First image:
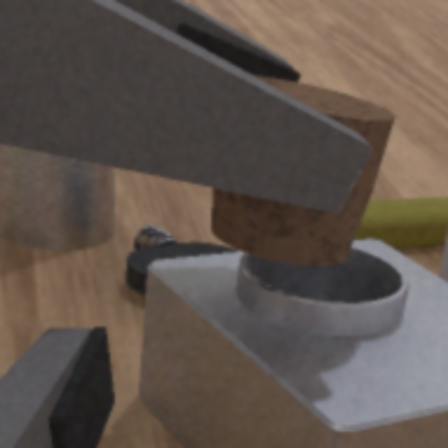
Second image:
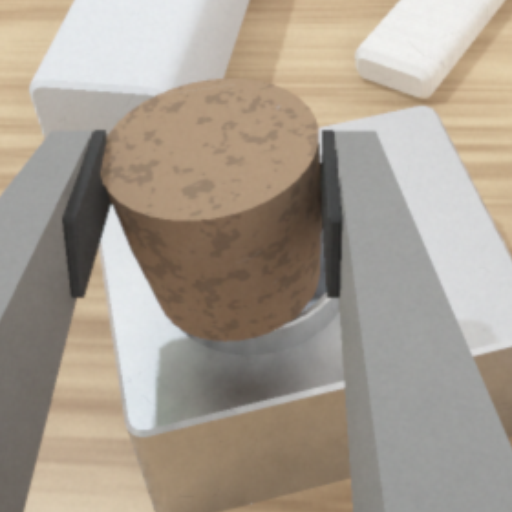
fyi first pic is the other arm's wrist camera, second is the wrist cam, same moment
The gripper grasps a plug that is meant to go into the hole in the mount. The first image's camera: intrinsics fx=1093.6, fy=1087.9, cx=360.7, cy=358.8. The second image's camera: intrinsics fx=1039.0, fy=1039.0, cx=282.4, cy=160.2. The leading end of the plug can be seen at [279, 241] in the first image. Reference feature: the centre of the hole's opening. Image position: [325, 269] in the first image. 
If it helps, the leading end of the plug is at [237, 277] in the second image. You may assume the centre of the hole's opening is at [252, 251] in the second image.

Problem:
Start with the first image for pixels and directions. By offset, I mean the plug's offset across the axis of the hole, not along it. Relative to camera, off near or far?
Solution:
Near
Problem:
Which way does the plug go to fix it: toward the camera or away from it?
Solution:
Away from the camera, 2.0 mm.
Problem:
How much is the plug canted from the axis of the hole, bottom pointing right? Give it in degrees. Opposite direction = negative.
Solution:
-4
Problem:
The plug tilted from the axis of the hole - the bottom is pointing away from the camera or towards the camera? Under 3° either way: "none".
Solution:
Towards
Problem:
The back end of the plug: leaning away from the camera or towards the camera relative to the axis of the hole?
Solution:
Away
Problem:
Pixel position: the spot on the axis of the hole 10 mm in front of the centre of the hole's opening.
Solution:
[332, 222]
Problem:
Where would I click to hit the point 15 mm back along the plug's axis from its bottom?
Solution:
[295, 167]
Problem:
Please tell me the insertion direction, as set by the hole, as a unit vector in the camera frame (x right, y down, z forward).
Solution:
[-0.16, 0.88, 0.44]
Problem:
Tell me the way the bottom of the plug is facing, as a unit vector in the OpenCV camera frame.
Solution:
[-0.22, 0.91, 0.35]
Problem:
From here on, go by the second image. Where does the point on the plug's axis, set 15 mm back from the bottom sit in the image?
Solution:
[223, 211]
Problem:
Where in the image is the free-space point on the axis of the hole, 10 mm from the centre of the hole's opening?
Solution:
[247, 214]
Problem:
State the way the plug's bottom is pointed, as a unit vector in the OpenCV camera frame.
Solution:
[0.12, 0.76, 0.64]
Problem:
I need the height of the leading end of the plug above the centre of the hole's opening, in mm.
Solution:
5.2
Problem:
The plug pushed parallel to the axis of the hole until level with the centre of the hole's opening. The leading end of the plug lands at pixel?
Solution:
[240, 296]
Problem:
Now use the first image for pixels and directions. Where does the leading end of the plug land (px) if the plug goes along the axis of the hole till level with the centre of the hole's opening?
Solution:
[276, 266]
